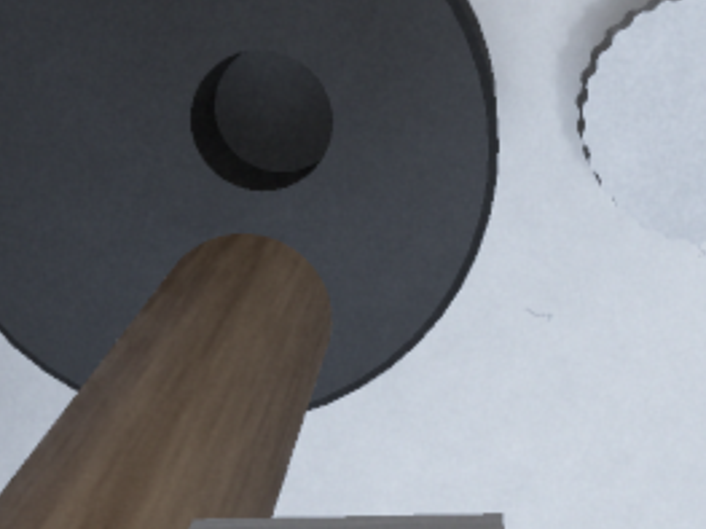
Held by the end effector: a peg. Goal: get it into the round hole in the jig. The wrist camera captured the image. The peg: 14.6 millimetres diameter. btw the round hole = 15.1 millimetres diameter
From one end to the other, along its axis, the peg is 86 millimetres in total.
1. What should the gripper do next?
Swing the peg's back end 3° up in the image, pivoting on its tip. Move the peg 3.6 mm left and 12.8 mm up in the image. Then guide it straight in.
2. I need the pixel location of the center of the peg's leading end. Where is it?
x=245, y=318
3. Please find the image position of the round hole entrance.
x=261, y=120
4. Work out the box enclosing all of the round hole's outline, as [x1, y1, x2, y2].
[190, 49, 332, 191]
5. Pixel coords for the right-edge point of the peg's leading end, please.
x=332, y=317
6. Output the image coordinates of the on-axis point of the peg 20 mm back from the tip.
x=209, y=386
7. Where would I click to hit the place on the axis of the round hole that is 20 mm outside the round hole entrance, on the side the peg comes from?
x=235, y=139
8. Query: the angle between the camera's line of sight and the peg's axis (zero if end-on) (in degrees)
16
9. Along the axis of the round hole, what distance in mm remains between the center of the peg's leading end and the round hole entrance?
Hard to tell from nearly end-on: about 35 to 55 mm. A side view would help.
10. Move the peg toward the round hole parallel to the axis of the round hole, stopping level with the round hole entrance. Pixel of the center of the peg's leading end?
x=298, y=239
